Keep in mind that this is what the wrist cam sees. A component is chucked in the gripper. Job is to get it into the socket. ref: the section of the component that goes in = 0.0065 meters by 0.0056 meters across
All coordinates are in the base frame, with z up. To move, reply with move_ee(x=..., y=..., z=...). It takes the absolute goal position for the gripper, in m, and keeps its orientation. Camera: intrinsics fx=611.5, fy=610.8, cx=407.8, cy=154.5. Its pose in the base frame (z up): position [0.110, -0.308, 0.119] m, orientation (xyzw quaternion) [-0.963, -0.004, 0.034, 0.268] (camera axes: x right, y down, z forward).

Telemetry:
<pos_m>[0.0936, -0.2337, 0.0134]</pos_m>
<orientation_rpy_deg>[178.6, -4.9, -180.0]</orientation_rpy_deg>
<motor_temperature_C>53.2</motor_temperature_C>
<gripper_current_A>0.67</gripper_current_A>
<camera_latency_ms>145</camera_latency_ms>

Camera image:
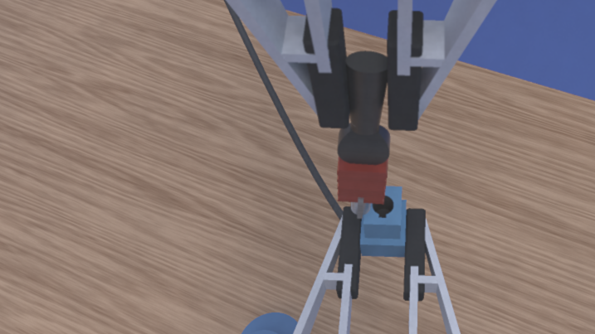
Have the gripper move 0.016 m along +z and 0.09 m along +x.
move_ee(x=0.1836, y=-0.2337, z=0.0294)
